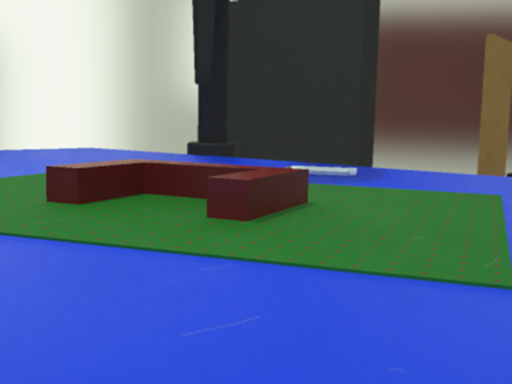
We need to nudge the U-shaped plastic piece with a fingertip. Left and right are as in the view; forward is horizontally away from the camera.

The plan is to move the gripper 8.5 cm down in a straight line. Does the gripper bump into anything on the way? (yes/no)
no
